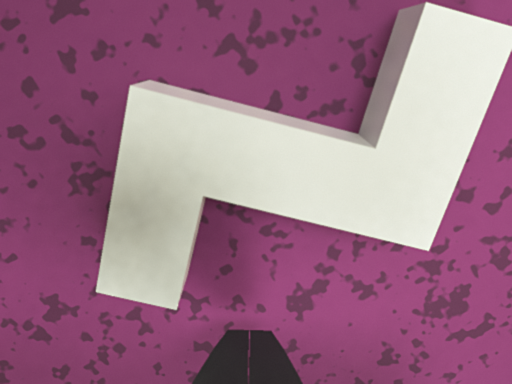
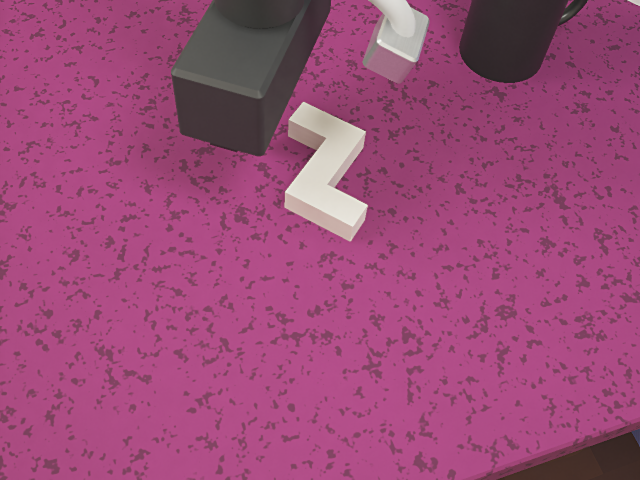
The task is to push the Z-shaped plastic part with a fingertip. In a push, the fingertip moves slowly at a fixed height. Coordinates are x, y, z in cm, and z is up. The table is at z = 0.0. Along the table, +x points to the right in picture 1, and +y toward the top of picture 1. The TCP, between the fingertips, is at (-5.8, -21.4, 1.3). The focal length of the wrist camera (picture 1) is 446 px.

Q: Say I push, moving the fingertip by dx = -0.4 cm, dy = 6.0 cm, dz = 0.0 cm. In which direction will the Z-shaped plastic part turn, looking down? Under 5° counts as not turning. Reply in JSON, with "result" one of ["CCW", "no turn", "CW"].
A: {"result": "CW"}
